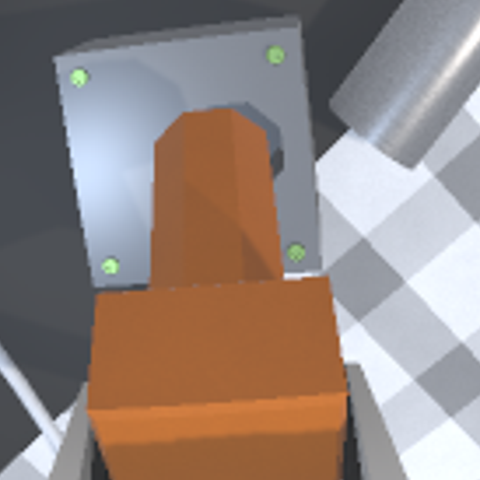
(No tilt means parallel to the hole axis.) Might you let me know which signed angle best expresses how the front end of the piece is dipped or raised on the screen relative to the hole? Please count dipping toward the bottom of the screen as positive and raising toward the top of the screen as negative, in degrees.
-24°
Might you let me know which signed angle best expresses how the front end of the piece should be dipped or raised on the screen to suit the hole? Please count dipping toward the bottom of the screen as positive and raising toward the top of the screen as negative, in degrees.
+24°
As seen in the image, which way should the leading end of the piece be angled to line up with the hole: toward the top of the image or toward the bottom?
bottom
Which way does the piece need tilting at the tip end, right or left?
Right
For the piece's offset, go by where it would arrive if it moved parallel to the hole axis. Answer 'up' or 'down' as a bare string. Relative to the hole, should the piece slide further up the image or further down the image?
down
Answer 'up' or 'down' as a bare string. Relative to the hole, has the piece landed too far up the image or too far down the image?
up
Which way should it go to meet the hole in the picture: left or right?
Right
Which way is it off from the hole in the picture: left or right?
Left
